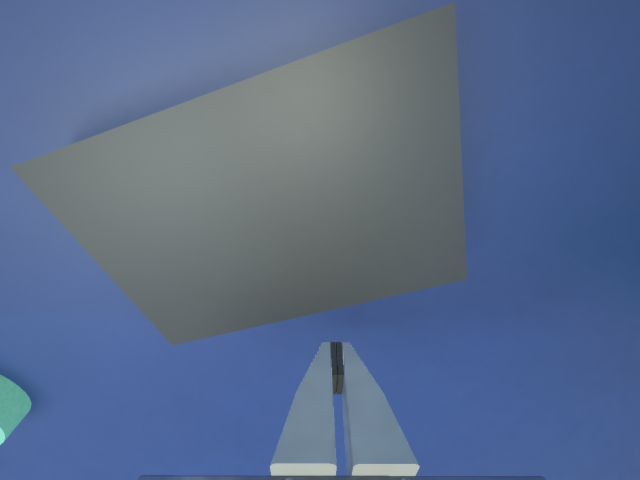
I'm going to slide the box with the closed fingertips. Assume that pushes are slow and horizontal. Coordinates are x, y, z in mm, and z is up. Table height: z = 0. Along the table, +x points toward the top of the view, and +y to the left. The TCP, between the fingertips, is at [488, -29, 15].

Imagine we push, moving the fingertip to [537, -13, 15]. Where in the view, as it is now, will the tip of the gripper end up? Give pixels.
[299, 272]

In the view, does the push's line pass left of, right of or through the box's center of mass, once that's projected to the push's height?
Through it

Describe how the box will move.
It slides along with almost no turn.
